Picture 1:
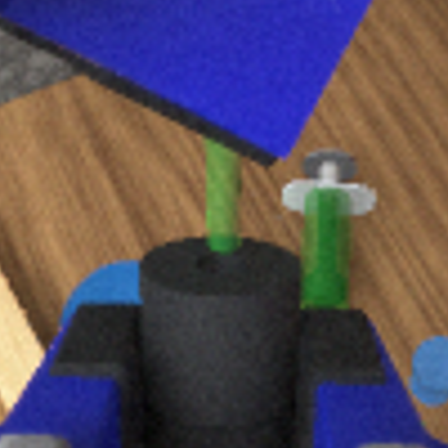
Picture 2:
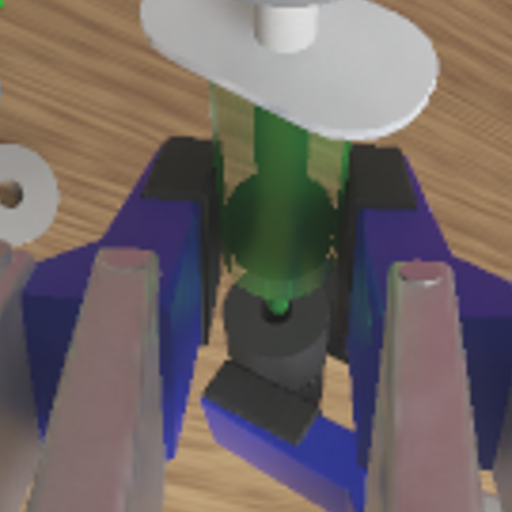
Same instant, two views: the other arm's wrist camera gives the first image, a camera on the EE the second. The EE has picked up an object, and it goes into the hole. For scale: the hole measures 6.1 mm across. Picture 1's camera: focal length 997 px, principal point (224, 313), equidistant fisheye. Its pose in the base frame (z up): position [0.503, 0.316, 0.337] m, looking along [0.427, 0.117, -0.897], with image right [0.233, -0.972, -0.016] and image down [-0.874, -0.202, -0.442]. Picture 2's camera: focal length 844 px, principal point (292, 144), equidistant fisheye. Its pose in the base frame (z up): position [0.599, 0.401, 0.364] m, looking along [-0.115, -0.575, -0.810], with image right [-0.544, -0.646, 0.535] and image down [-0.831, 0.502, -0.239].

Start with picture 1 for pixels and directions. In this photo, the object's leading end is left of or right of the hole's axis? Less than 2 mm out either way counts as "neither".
neither

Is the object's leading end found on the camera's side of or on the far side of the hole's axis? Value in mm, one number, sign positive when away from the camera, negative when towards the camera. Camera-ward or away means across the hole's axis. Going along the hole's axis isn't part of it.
-0.4

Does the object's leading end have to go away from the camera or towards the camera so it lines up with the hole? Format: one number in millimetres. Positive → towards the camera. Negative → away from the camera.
-0.4

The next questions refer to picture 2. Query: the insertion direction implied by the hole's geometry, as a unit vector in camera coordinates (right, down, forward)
[0.00, 0.64, 0.77]

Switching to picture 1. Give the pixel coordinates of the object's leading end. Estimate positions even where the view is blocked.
(223, 246)

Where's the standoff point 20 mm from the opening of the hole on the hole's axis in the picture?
(223, 99)

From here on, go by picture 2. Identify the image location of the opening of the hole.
(275, 309)

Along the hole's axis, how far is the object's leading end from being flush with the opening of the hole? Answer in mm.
2.4 mm

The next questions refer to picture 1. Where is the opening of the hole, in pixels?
(221, 263)

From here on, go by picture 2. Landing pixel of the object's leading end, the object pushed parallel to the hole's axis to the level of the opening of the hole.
(278, 310)

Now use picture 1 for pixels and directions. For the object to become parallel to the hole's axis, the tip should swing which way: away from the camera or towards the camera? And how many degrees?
Towards, 2 deg

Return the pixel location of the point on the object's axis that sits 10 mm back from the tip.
(223, 165)

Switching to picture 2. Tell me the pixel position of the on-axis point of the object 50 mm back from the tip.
(282, 124)

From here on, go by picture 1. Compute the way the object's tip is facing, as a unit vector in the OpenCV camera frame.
[-0.01, 0.90, 0.45]

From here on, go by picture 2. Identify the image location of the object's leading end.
(278, 303)

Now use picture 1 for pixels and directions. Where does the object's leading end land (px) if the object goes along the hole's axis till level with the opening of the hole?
(222, 265)

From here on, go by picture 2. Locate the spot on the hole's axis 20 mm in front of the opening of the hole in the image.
(273, 250)
